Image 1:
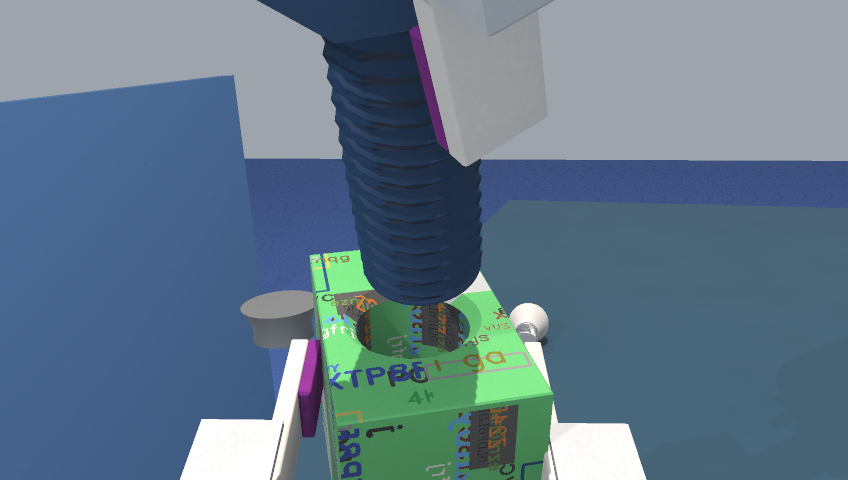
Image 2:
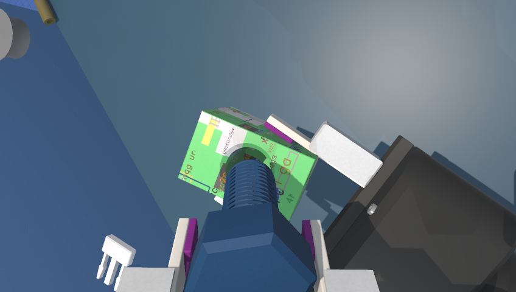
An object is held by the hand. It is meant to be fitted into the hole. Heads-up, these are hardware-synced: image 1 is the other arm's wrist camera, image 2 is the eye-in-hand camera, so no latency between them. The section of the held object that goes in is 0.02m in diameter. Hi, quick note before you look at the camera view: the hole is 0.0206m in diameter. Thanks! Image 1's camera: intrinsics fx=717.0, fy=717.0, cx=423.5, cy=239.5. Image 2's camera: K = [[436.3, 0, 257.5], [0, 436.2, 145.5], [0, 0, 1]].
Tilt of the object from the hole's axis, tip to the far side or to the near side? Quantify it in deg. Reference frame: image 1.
18° to the far side

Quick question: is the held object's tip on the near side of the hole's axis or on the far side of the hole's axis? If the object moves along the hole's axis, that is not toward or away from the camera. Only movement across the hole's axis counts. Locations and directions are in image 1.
Near side

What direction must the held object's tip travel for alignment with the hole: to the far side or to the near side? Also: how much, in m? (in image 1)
0.0051 m to the far side

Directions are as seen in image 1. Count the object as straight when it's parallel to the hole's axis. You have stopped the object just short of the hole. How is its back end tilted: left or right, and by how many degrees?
Left, 4°

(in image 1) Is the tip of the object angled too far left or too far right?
Too far right

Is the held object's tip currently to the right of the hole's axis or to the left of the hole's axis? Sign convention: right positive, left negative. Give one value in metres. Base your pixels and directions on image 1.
0.0018

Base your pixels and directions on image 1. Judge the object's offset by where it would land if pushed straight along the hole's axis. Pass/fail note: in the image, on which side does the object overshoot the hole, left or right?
Right
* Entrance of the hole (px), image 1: (412, 317)
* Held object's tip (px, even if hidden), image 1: (422, 262)
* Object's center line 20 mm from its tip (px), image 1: (413, 167)
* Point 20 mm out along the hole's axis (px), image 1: (411, 215)
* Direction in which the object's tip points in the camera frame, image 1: [0.06, 0.70, 0.71]
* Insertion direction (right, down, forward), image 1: [0.00, 0.89, 0.45]
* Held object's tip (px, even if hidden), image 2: (250, 180)
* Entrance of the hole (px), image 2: (246, 171)
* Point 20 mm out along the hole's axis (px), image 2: (233, 180)
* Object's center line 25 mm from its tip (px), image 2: (250, 211)
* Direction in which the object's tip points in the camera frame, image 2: [-0.01, -0.35, 0.94]
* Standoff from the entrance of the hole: 0.0138 m
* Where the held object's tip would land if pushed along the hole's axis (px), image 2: (258, 174)
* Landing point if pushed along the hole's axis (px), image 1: (423, 333)
